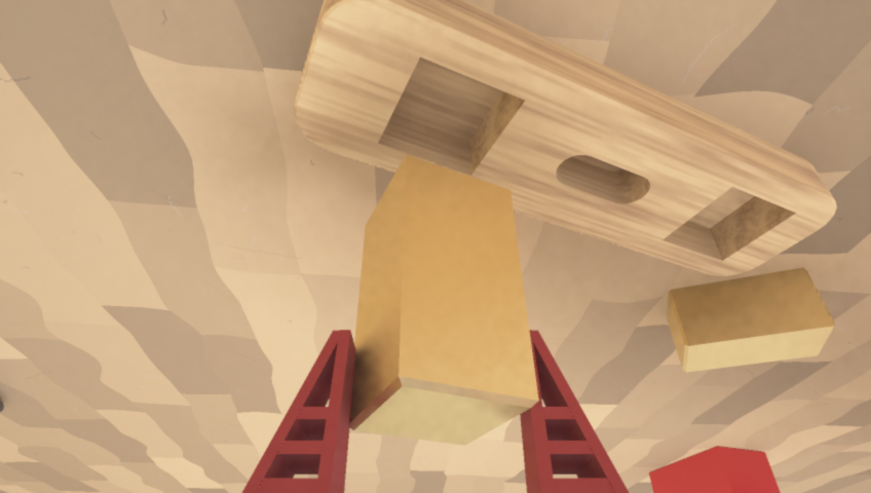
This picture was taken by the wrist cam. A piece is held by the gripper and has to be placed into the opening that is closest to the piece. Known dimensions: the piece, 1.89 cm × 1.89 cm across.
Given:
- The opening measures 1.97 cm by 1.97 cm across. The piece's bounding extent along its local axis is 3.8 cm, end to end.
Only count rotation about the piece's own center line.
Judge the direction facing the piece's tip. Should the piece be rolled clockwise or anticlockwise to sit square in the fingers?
clockwise
